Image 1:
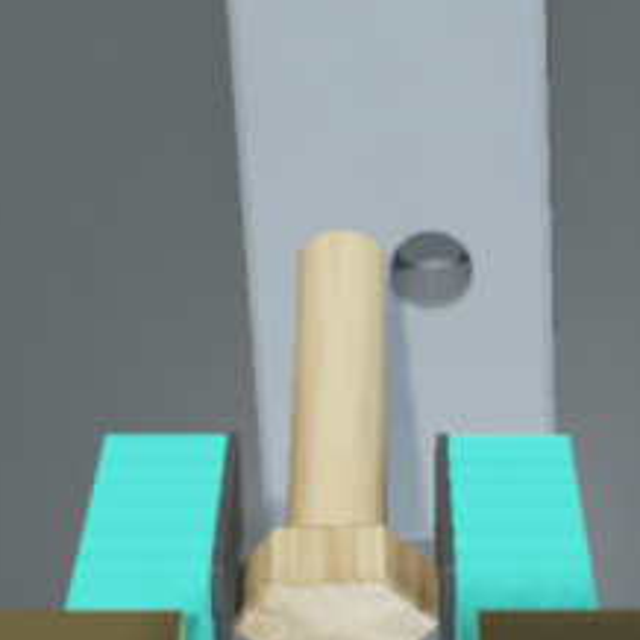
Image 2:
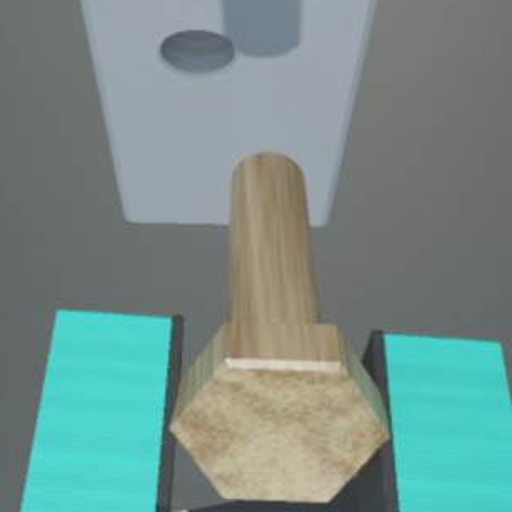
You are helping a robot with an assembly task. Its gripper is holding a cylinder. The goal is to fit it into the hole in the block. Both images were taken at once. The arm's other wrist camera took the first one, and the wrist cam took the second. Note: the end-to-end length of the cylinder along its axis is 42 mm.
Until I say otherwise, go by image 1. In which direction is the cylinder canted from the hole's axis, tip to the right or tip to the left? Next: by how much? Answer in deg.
left, 3.1 deg

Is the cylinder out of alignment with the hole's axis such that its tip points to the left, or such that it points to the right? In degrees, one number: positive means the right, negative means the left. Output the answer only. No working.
-3.1

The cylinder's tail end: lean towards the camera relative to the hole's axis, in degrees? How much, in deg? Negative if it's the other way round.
-29.9

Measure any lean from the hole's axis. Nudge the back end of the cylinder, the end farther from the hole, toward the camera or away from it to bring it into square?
Toward the camera

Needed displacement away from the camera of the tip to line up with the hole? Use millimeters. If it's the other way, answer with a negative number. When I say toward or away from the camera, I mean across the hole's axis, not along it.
+8

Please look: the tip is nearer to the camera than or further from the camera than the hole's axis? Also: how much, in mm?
nearer, 8 mm
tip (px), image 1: (342, 249)
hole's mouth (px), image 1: (430, 271)
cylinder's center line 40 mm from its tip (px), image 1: (335, 605)
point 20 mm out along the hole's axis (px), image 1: (431, 347)
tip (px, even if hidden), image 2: (267, 177)
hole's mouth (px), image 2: (197, 54)
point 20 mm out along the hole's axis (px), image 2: (191, 195)
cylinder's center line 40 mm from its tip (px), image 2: (278, 419)
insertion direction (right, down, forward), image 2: [0.04, -0.84, 0.55]
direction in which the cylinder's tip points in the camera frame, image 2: [0.05, -0.45, 0.89]
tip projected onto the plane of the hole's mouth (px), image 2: (266, 91)
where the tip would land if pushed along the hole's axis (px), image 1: (348, 205)

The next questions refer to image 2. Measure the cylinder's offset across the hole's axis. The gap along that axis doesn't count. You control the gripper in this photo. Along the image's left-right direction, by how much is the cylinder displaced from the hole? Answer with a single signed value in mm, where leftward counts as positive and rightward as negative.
-9 mm

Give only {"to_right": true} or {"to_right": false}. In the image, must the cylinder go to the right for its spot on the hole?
{"to_right": false}

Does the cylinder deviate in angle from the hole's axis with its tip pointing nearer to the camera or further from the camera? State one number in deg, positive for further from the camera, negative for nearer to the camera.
+30.0

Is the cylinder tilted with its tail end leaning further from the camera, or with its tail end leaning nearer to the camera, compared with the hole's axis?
nearer
